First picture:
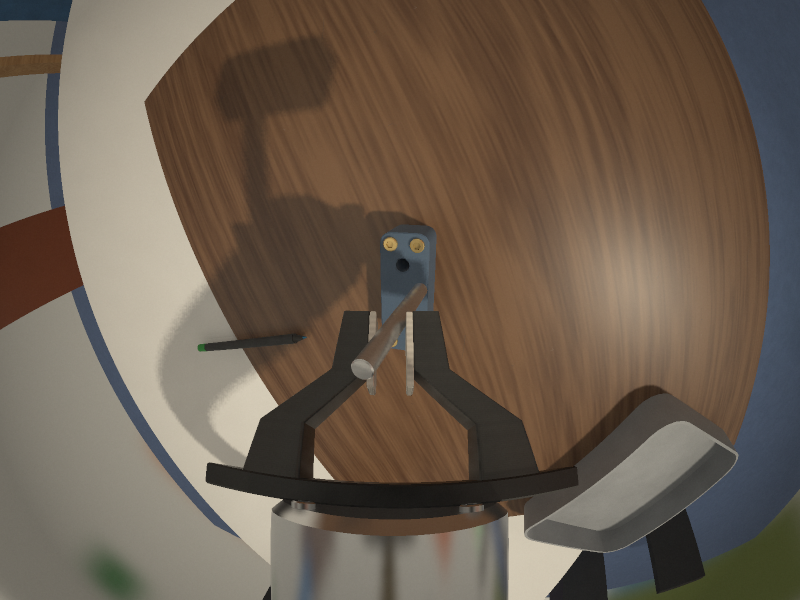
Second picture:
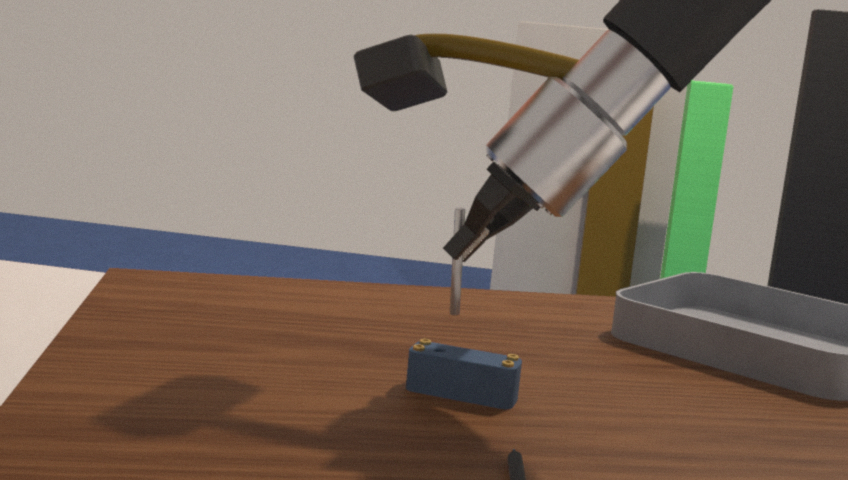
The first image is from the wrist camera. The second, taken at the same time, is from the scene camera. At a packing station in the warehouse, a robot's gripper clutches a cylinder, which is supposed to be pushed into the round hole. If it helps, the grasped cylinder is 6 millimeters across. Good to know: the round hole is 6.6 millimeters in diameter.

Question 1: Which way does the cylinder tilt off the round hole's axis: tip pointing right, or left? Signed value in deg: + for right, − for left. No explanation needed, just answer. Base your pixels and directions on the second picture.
2

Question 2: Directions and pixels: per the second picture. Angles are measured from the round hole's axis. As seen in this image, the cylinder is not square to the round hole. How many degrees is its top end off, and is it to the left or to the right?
2 degrees, to the left

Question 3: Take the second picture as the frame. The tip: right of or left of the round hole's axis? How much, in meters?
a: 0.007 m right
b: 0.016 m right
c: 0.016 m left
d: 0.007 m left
a

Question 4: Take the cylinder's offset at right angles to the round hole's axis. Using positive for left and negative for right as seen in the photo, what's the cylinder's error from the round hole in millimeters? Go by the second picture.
-7 mm

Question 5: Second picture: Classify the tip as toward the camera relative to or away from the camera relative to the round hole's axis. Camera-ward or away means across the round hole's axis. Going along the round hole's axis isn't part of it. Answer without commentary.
Away

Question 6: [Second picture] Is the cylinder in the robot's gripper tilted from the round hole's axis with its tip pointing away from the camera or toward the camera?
Away

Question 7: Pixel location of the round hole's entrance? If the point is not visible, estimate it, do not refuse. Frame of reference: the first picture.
[402, 265]

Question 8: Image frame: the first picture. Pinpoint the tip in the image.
[420, 289]

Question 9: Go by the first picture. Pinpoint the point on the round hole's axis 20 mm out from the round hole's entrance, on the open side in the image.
[390, 279]

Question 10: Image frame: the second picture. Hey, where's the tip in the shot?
[454, 314]

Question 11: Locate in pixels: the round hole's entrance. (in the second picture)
[439, 350]

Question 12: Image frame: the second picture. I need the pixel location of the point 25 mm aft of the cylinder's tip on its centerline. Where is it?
[456, 272]

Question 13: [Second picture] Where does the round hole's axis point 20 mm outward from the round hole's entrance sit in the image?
[442, 316]

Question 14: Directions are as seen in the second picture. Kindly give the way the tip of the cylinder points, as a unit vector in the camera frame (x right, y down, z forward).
[-0.04, 0.97, 0.22]

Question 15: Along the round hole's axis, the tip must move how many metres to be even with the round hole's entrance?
0.019 m

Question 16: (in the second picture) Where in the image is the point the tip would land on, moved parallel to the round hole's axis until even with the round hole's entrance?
[451, 345]

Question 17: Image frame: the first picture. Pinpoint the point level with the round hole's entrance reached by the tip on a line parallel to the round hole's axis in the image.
[427, 275]
